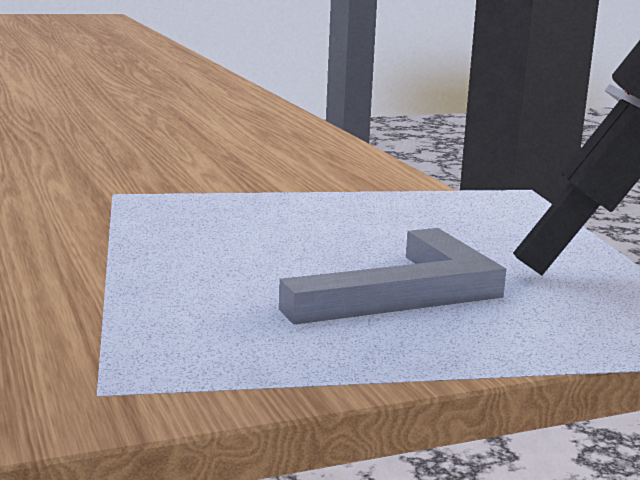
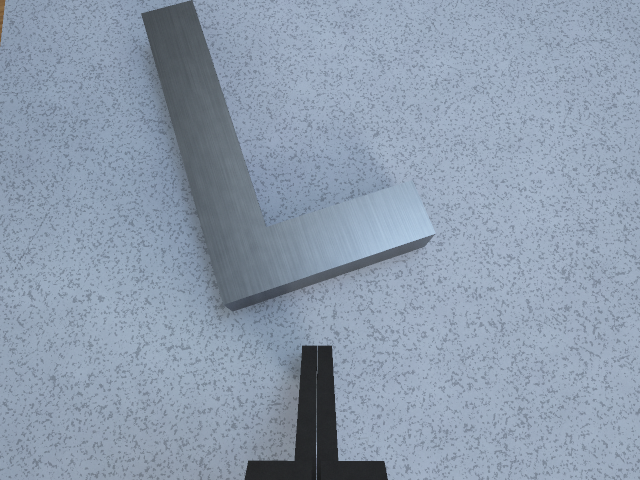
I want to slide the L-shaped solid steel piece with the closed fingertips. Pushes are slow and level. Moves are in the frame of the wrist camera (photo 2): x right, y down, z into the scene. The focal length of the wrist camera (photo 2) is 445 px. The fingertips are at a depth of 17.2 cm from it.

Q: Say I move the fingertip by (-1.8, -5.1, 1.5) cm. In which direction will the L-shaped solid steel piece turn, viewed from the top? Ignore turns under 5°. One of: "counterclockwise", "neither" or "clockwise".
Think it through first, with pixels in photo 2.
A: The push goes from (317, 370) to (273, 239).
In photo 2, it goes mostly up.
The center of mass is at (251, 173).
The push's line passes through the center of mass.
Pushing up, through the center of mass, slides it with almost no turn.
Answer: neither
